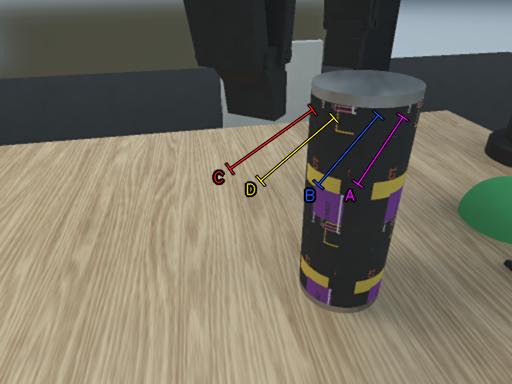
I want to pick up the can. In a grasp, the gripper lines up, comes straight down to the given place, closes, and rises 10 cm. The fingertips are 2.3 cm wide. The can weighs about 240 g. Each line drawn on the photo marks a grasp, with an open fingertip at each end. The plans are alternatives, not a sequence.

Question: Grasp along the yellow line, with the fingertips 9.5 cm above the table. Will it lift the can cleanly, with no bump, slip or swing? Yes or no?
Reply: No

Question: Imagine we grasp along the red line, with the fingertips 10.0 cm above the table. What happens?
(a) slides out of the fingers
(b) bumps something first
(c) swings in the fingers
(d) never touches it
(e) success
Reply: d
